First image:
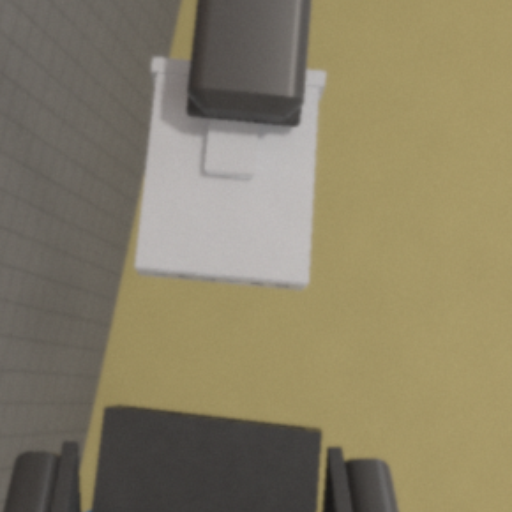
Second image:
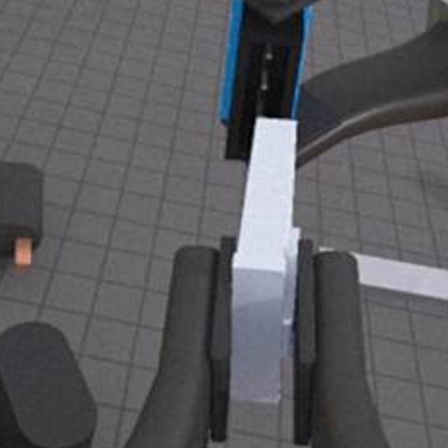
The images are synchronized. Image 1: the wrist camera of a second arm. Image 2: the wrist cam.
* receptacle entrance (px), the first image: (215, 417)
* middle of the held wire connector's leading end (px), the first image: (220, 280)
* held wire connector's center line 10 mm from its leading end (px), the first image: (227, 200)
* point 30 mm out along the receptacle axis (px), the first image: (238, 172)
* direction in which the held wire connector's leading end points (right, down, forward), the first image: [-0.09, 0.93, -0.35]
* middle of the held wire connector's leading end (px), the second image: (274, 175)
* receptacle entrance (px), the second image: (262, 100)
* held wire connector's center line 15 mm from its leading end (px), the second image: (265, 256)
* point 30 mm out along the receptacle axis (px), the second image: (256, 244)
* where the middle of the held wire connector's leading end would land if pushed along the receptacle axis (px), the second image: (276, 105)
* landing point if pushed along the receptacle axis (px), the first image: (207, 418)

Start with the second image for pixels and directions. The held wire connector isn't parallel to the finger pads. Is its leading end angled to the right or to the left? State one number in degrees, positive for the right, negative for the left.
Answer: 3

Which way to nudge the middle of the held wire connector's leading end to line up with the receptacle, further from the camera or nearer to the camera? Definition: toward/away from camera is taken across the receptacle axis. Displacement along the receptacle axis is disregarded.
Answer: nearer

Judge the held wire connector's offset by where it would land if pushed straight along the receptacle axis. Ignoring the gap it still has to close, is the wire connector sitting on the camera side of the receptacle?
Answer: No

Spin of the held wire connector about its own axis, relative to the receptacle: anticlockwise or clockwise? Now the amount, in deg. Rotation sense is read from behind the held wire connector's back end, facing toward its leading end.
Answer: 5° anticlockwise

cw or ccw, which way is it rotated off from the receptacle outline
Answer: ccw

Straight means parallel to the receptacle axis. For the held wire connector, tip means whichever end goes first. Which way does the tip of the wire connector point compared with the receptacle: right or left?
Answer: Right

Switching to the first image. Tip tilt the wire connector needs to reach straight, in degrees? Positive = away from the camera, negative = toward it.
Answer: +3°

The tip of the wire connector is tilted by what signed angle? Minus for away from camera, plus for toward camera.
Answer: +3°

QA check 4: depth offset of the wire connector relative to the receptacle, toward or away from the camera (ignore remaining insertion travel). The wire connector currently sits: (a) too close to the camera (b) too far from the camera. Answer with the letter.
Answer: a

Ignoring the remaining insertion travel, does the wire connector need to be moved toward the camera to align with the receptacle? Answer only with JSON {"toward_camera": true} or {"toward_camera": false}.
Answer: {"toward_camera": false}
